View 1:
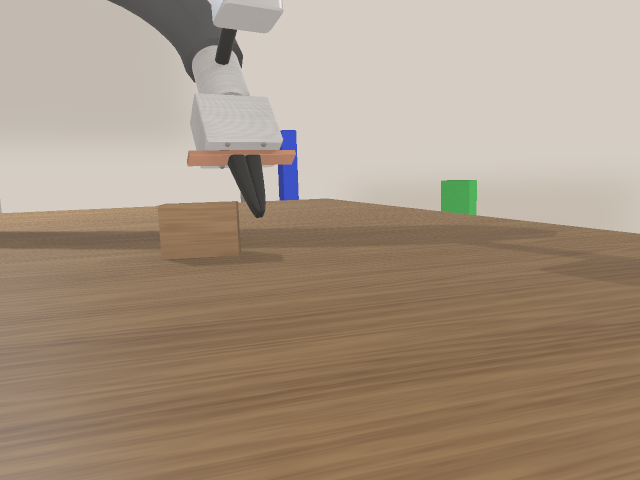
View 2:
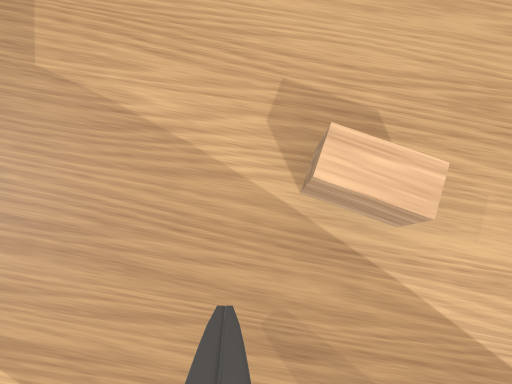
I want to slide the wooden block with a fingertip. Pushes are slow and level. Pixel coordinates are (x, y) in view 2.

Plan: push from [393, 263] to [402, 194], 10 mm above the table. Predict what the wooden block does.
It slides, and turns counterclockwise by about 25° (seen from above).
